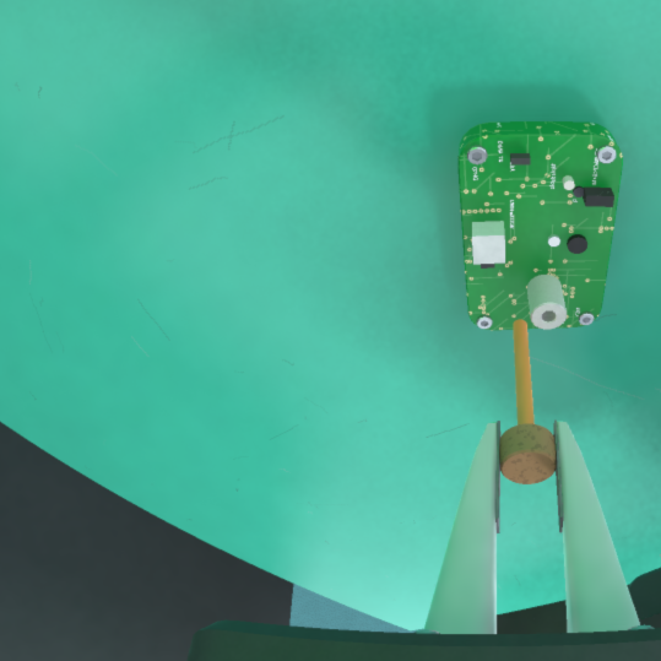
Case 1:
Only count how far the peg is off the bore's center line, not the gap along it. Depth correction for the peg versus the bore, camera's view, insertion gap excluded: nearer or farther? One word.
nearer
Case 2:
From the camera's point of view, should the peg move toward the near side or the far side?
Toward the near side.
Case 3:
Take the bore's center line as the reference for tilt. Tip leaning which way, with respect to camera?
Away from the camera.
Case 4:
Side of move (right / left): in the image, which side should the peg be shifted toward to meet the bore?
Right
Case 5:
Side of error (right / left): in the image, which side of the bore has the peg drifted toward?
Left
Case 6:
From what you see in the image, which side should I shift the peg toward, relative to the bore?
The right
